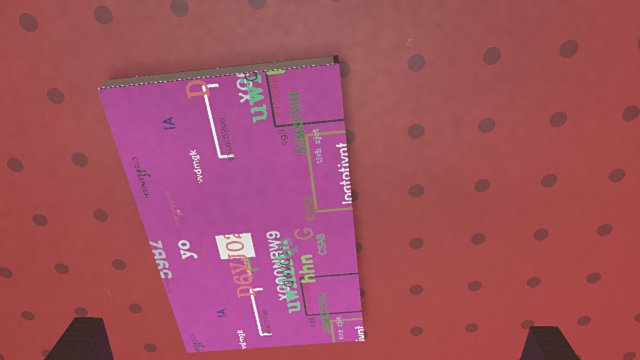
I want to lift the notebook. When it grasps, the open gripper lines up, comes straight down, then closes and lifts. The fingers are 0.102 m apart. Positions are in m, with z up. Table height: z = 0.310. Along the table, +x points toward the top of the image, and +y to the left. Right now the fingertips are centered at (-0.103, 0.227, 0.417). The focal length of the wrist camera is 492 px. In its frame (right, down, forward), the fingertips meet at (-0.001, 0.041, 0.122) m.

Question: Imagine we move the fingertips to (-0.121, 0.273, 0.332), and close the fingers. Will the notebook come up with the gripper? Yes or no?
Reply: No
